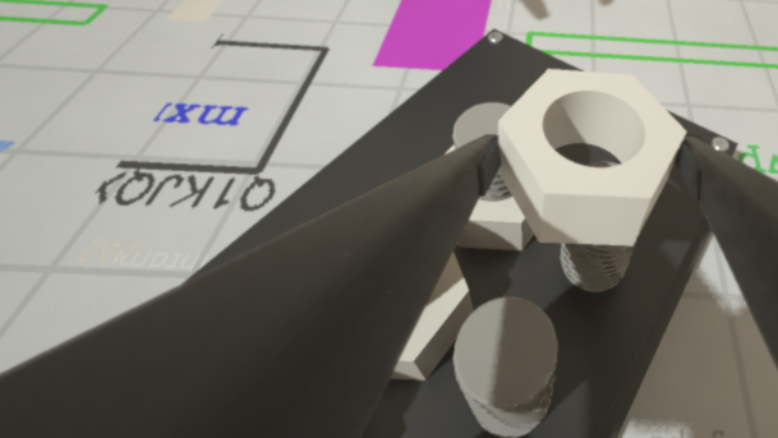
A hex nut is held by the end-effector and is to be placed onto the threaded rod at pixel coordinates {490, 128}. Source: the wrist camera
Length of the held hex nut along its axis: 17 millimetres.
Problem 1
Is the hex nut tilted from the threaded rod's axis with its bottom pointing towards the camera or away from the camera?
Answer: towards
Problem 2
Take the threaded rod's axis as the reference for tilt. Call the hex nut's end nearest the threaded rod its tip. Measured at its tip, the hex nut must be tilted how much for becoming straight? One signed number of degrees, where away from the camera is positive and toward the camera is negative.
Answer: +2°
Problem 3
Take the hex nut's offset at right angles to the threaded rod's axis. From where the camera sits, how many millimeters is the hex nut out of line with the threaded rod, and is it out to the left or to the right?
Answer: 22.2 mm, to the right
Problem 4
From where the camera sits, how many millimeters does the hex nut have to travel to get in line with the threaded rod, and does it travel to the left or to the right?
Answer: 22.2 mm, to the left
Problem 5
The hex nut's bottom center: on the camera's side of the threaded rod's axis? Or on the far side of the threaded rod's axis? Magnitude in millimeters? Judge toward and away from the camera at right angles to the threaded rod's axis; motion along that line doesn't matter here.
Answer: 21.5 mm to the camera's side
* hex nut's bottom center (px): [583, 178]
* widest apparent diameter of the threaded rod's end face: 70 px
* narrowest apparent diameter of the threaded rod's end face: 53 px
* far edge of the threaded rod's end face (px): [493, 102]
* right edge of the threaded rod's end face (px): [525, 128]
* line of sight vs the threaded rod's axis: 40°
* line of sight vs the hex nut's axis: 37°
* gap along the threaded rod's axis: 9.1 mm
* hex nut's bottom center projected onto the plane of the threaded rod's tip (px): [580, 199]
